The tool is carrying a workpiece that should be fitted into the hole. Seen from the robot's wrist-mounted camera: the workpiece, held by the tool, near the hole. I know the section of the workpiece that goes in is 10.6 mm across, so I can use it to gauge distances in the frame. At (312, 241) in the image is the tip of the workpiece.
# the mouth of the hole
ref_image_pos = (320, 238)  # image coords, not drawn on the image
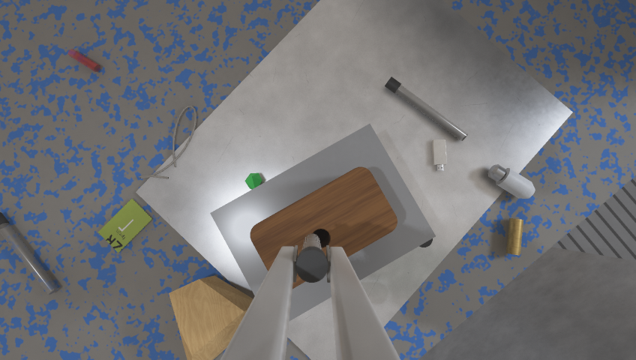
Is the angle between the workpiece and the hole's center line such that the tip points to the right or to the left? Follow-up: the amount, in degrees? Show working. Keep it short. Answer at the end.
Tip at (312, 241)
50 mm back along its center line: (311, 249)
If it were straight, that would be at (310, 249)
The difference has a component of 1.3 px to the right
At about 1.83 px/mm, that's 1.3 / 1.83 = 0.7 mm
Its tail end leans asin(0.7 / 50) = 1° that way, so its tip points to the left
Final answer: 1° left
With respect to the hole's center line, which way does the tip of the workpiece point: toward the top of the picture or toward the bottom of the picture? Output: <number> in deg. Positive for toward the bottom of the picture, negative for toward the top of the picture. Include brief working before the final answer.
Tip at (312, 241)
50 mm back along its center line: (311, 249)
If it were straight, that would be at (310, 249)
The difference has a component of 0.3 px toward the bottom of the picture
At about 1.86 px/mm, that's 0.3 / 1.86 = 0.2 mm
Its tail end leans asin(0.2 / 50) = 0° that way
Final answer: 0
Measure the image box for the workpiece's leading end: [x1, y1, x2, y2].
[305, 234, 318, 248]
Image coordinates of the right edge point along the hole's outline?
(330, 238)
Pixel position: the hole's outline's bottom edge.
(320, 247)
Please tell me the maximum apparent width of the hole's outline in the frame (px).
19
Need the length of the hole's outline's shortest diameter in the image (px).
19
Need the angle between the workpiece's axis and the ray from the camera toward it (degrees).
5
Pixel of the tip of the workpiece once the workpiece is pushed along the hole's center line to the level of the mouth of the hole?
(312, 240)
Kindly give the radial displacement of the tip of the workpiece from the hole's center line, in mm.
6.3
